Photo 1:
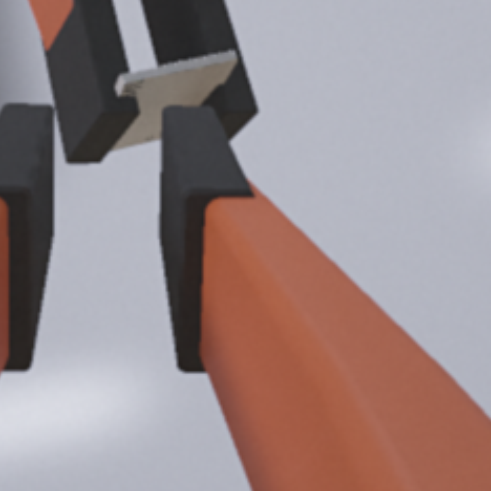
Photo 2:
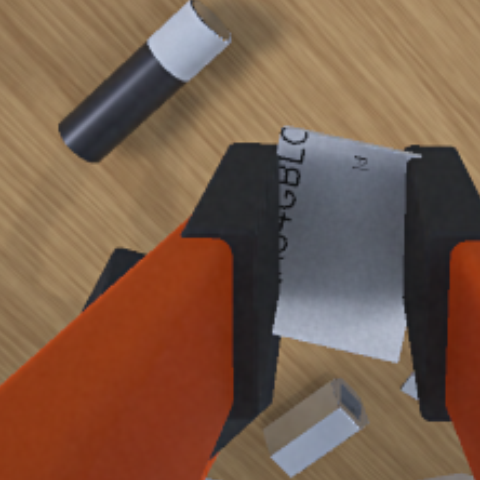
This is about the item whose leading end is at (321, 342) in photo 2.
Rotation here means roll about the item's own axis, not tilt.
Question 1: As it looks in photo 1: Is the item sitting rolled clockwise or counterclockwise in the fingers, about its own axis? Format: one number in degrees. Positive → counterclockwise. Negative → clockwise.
8

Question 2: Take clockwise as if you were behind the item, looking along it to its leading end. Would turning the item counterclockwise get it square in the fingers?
Yes

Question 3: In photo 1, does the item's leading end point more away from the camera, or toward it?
Toward
